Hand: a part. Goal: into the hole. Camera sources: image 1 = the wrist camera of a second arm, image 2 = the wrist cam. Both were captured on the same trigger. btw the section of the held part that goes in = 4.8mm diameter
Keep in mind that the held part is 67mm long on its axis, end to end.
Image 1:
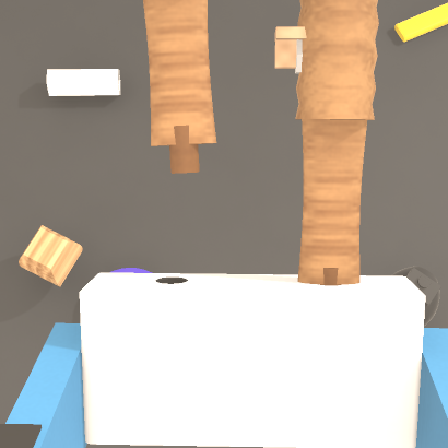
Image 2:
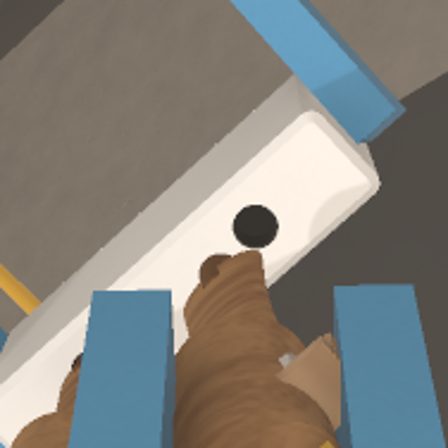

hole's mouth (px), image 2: [255, 226]
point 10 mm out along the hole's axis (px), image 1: [171, 224]
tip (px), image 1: [185, 172]
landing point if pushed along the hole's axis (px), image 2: [222, 225]
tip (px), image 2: [220, 273]
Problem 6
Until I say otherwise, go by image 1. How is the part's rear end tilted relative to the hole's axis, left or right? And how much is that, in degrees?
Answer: left, 3°
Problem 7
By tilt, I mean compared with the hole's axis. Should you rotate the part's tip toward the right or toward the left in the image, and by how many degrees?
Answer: Toward the left, 3°
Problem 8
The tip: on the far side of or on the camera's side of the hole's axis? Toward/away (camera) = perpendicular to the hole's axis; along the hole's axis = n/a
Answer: camera's side
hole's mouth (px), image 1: [171, 280]
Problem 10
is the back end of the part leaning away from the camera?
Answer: yes
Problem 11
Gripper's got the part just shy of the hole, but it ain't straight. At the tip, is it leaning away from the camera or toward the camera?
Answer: Toward
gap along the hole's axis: 19 mm
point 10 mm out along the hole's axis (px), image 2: [256, 250]
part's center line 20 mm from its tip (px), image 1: [178, 49]
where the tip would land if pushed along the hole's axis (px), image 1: [186, 284]
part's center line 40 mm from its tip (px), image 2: [248, 416]
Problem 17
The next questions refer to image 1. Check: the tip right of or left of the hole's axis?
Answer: right
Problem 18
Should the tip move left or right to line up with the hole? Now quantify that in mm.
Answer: left, 3 mm
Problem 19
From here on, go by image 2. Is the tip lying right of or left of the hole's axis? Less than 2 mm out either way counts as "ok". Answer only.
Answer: left
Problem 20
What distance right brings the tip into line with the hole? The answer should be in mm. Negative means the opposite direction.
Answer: +4
